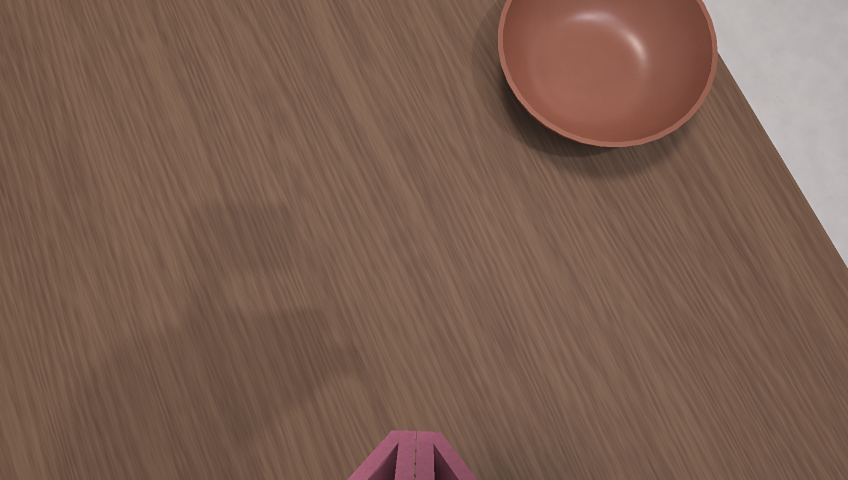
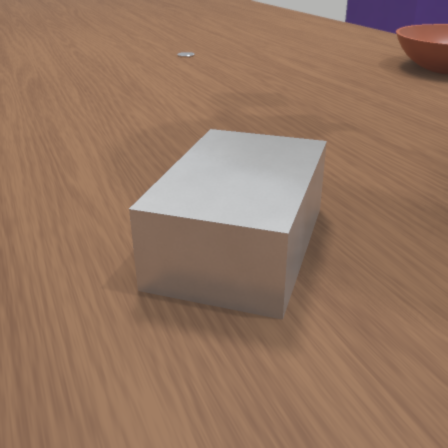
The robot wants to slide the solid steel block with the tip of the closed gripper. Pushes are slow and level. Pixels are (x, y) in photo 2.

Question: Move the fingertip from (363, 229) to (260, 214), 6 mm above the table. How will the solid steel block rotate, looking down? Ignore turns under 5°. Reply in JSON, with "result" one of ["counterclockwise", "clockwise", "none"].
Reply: {"result": "counterclockwise"}
